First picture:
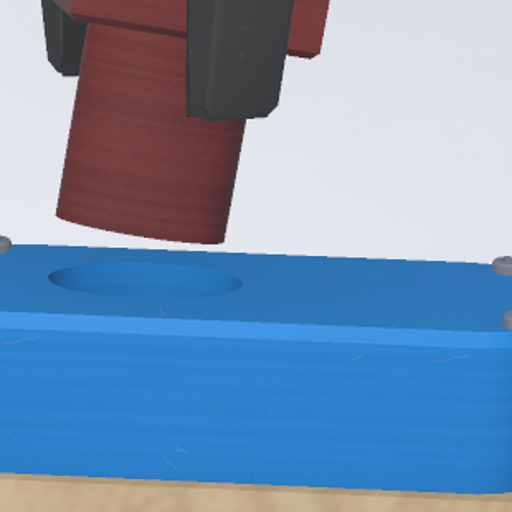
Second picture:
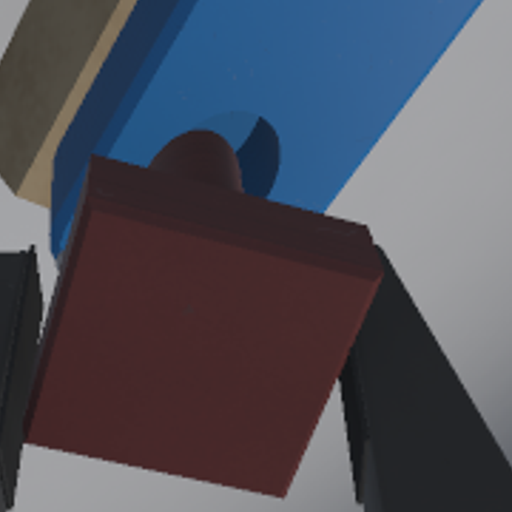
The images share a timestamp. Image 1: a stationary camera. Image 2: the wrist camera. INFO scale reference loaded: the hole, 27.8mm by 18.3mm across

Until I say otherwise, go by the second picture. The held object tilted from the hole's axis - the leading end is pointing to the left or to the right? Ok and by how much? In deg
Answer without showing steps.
right, 1°
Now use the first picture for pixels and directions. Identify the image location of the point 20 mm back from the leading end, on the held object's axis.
(164, 90)
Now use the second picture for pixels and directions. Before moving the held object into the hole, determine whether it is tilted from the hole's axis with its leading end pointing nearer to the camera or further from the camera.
further
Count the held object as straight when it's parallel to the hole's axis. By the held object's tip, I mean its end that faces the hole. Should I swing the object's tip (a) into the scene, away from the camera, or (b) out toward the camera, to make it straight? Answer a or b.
b
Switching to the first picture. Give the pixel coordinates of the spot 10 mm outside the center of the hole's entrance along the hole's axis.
(147, 212)
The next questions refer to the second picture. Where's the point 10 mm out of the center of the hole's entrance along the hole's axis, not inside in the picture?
(217, 223)
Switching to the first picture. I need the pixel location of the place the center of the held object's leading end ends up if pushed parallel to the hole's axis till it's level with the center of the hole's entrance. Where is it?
(139, 271)
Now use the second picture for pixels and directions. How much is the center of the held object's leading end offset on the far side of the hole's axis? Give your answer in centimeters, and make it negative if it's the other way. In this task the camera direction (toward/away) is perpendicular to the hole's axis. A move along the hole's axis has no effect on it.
-0.14
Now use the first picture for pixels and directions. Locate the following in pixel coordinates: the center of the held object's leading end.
(140, 228)
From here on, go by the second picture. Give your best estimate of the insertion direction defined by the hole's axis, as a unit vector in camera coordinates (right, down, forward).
[-0.07, -0.65, 0.76]
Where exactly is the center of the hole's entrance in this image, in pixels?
(211, 183)
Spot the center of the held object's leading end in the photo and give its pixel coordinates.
(185, 204)
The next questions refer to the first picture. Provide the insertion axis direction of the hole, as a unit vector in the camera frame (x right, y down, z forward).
[-0.03, 0.95, 0.32]
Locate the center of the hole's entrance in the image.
(145, 280)
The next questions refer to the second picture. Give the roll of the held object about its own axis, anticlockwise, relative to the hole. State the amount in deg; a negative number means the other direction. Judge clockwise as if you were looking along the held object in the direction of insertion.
11
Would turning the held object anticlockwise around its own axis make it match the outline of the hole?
no
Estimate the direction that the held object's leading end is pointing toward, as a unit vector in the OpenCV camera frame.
[-0.03, -0.50, 0.86]
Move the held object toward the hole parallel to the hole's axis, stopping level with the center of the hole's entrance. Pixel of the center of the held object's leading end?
(183, 179)
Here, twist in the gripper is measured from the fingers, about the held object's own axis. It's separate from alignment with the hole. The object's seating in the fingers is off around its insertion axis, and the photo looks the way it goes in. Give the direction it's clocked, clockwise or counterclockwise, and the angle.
clockwise, 18°
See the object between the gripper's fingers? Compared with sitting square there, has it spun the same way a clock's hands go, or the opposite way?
It has spun the same way as a clock's hands, by 18°.
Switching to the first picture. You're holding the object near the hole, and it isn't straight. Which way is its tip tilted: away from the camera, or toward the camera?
toward
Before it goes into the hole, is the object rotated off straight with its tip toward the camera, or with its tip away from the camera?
It's rotated with its tip toward the camera.
